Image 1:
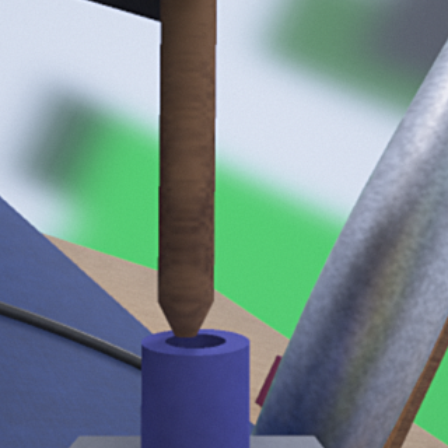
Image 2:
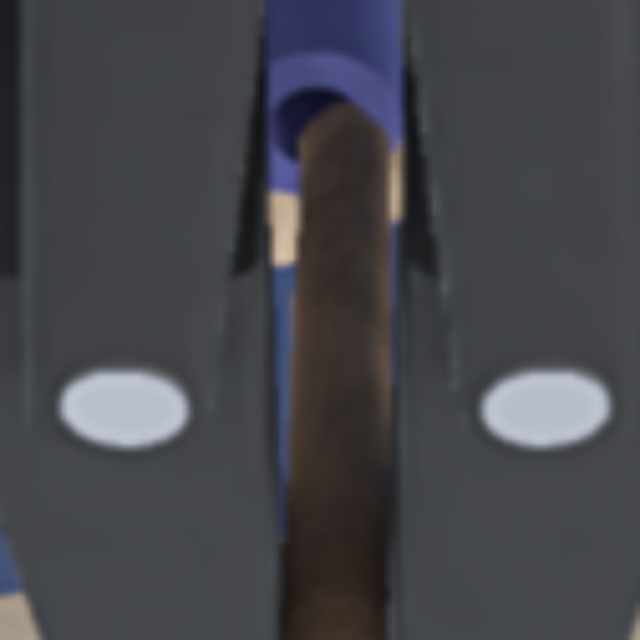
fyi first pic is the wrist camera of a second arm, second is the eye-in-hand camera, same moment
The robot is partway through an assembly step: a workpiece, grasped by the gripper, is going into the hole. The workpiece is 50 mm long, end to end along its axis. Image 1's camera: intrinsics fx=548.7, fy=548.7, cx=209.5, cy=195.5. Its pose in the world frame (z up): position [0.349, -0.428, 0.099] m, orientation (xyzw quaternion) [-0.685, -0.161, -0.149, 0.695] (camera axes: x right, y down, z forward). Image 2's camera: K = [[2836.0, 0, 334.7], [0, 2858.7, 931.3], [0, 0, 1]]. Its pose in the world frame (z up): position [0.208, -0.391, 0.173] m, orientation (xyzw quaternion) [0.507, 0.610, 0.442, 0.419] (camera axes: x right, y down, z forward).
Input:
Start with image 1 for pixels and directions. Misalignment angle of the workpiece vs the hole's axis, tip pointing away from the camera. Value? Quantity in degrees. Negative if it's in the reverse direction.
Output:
+1
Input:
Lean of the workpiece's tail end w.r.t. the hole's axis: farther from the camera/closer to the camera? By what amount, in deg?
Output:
Closer, 1 degree
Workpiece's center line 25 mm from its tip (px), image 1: [188, 64]
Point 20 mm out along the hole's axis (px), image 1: [195, 118]
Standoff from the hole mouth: 0 mm
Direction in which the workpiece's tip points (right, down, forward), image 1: [-0.01, 1.00, 0.00]
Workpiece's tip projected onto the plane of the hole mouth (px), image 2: [346, 116]
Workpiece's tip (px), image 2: [346, 117]
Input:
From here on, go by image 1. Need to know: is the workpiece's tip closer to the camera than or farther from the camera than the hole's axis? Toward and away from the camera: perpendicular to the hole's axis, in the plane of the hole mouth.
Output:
Farther
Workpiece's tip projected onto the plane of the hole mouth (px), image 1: [185, 336]
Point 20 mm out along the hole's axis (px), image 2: [315, 351]
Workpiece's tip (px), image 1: [185, 334]
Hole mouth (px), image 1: [195, 340]
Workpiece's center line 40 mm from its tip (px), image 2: [334, 613]
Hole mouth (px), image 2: [316, 127]
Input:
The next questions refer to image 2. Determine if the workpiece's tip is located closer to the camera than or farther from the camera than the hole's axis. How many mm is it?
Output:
Closer, 1 mm
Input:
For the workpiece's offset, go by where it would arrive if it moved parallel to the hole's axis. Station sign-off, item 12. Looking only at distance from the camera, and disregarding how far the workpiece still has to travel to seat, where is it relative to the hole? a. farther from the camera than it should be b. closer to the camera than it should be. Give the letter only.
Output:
b
